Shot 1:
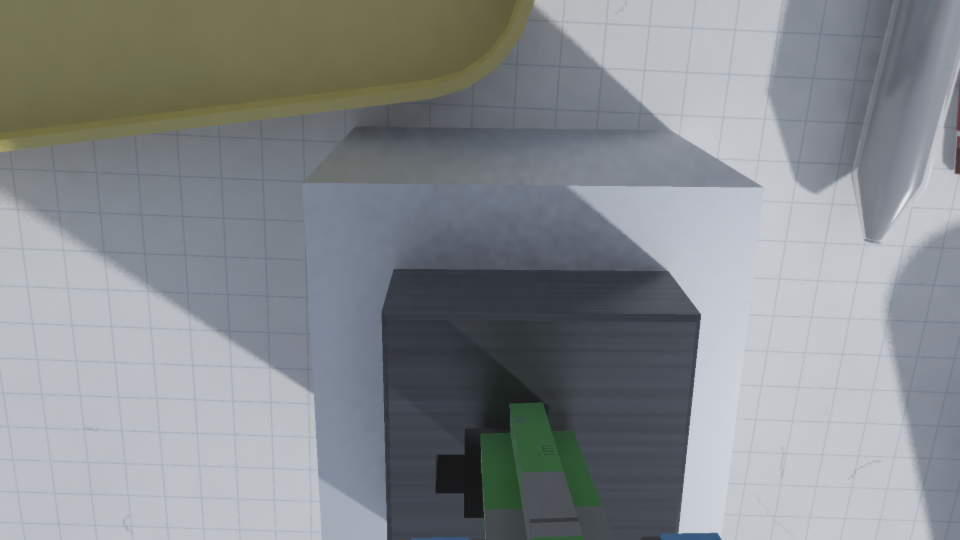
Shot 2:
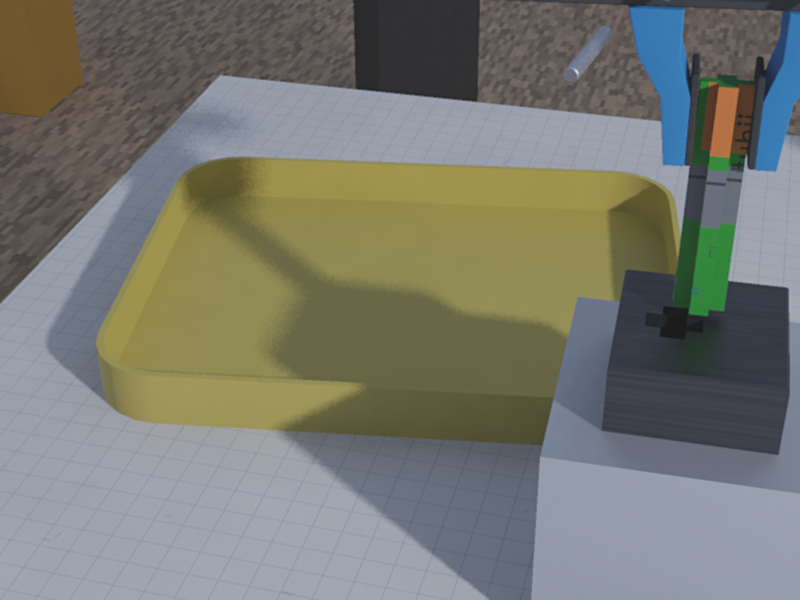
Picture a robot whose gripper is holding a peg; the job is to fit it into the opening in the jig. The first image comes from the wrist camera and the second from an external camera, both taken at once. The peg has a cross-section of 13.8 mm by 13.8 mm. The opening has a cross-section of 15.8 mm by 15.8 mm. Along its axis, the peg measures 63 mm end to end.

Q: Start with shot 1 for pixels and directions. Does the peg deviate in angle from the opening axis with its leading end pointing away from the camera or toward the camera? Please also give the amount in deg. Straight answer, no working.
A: 9 degrees away
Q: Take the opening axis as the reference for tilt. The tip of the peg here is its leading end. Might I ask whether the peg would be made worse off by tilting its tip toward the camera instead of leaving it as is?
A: No
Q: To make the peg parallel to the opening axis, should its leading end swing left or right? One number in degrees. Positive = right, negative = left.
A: 1
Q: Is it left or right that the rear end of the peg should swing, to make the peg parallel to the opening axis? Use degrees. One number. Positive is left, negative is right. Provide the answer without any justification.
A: 1
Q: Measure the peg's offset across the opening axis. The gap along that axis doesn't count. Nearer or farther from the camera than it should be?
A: nearer
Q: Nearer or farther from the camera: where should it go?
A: farther
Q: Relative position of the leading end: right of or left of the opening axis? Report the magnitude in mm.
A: 6.5 mm right
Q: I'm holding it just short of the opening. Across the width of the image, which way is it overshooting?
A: To the right.
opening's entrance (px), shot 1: (486, 474)
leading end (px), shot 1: (527, 447)
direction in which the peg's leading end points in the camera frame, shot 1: [-0.02, -0.16, 0.99]
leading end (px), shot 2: (698, 304)
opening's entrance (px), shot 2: (674, 322)
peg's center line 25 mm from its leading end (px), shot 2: (709, 220)
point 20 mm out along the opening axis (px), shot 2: (681, 260)
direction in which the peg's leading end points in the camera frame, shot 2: [-0.03, 0.91, 0.41]
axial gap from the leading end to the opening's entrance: 2.7 mm
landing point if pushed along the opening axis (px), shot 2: (697, 313)
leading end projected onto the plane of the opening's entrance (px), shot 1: (526, 438)
